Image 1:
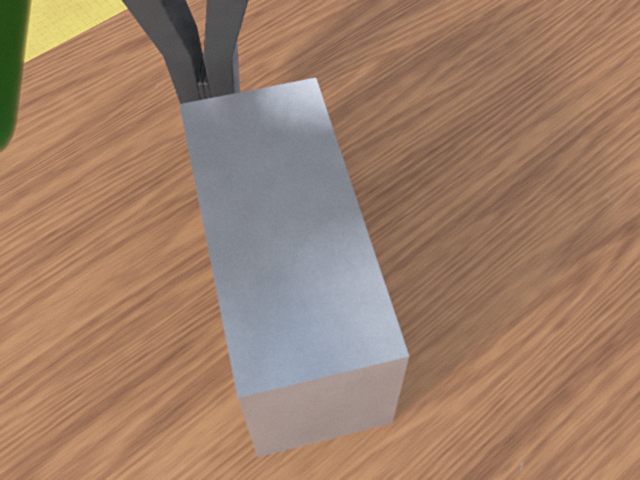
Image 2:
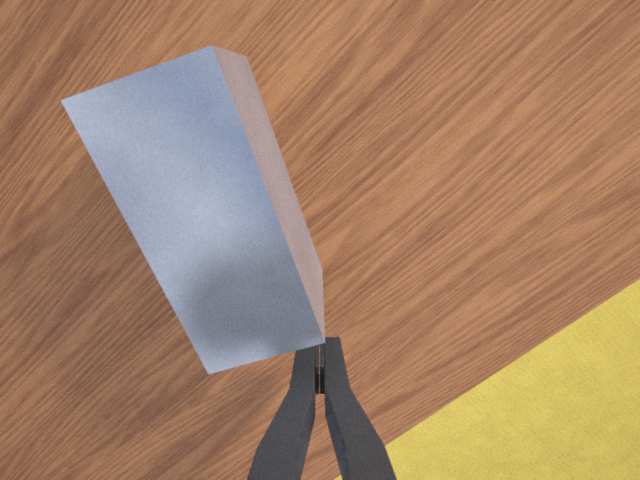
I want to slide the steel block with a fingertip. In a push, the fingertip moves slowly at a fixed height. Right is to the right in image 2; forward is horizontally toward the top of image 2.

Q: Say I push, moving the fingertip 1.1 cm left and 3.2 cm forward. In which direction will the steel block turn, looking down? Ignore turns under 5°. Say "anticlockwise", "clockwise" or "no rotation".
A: no rotation

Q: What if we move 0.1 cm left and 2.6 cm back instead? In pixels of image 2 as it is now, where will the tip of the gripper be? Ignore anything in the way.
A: (316, 398)

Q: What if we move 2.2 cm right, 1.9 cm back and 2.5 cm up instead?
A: (377, 431)
